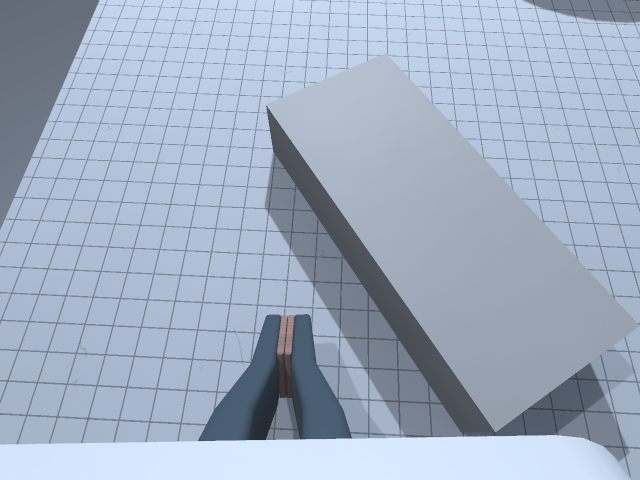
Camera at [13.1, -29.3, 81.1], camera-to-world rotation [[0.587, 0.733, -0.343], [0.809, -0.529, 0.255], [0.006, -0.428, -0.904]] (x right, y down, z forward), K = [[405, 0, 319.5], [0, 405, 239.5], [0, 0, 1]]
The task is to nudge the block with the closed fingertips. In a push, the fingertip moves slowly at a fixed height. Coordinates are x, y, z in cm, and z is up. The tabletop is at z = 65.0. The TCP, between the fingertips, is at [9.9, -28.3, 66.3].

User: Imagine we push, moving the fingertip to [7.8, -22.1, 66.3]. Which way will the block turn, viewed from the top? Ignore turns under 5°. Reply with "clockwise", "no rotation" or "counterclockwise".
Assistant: clockwise

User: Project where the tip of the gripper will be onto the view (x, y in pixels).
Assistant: [382, 208]

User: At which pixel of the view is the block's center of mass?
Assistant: [418, 220]

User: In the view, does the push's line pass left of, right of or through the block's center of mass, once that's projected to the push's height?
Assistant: Left of it

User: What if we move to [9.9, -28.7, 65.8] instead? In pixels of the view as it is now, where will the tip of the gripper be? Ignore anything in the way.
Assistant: [281, 344]

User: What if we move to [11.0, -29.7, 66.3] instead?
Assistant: [273, 385]
